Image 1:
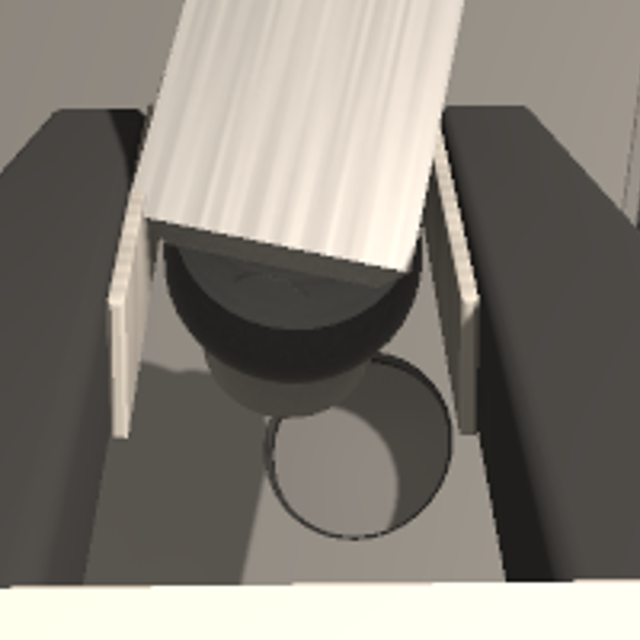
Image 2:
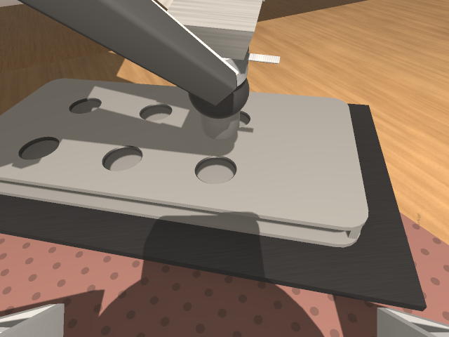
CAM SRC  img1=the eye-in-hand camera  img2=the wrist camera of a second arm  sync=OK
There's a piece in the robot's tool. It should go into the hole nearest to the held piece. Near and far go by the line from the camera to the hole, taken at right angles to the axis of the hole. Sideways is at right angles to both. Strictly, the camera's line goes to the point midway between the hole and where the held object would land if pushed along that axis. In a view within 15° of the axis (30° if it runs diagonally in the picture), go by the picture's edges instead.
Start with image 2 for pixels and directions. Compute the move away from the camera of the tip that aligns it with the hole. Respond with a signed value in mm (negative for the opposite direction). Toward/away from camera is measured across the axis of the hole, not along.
-2.0

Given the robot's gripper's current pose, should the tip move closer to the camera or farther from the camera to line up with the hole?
closer

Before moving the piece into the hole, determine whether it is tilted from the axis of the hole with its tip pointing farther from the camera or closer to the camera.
farther

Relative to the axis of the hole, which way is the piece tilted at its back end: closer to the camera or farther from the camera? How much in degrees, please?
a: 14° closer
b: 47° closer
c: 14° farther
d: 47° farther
a

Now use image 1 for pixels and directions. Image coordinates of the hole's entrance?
(357, 443)

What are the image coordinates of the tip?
(287, 338)

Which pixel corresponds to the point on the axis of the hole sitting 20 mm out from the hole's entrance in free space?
(311, 366)

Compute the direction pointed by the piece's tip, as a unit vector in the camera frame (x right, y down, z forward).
[-0.04, 0.55, 0.83]

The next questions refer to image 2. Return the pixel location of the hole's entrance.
(215, 169)

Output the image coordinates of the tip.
(220, 126)

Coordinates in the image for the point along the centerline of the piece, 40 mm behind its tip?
(215, 22)

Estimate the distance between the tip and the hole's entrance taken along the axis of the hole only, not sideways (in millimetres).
19.8 mm

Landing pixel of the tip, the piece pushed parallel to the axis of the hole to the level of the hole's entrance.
(222, 165)

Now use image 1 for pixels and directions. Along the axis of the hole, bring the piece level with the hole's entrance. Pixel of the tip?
(334, 416)

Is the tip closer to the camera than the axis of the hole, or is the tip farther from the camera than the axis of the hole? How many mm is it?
farther, 3.4 mm
